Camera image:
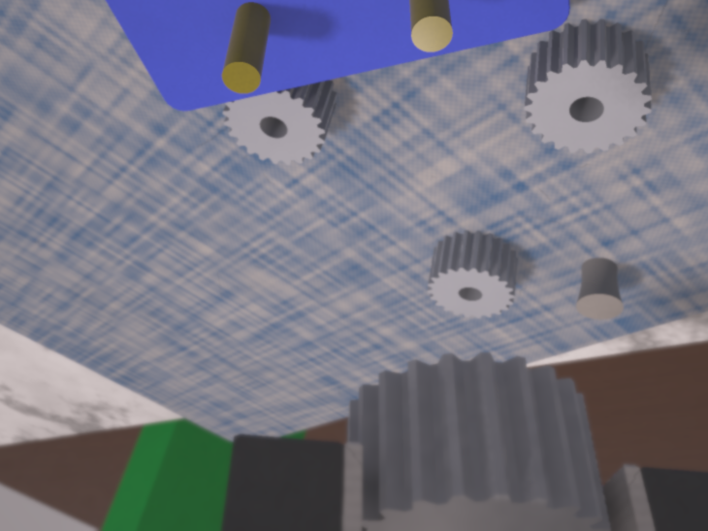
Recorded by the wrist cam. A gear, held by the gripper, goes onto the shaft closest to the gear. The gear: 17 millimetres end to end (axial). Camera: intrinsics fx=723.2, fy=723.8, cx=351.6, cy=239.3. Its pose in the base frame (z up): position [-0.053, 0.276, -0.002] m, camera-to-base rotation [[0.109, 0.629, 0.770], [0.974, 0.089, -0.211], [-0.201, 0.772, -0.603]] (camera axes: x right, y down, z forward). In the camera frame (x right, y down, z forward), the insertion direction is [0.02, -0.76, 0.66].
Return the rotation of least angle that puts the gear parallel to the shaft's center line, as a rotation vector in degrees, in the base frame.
[0, 0, 0]

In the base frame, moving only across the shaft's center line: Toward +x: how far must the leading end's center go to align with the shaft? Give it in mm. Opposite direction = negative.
-4.7

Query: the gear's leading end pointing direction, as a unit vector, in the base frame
[0.03, -0.19, -0.98]

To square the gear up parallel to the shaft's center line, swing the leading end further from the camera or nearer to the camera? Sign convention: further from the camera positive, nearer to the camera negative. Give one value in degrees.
0

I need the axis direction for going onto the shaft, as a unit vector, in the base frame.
[0.03, -0.19, -0.98]

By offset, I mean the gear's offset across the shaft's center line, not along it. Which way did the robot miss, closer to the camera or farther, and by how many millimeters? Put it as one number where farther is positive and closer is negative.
+4.7 mm

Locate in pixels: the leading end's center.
(463,414)

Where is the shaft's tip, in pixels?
(432,34)

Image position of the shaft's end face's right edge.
(452,31)

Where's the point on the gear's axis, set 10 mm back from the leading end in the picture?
(470,490)

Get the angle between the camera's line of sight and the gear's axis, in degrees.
63°

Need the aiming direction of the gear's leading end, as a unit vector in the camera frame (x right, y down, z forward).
[0.02, -0.76, 0.66]

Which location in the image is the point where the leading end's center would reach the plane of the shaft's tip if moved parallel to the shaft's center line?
(431,54)

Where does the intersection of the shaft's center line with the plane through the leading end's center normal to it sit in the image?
(465,397)
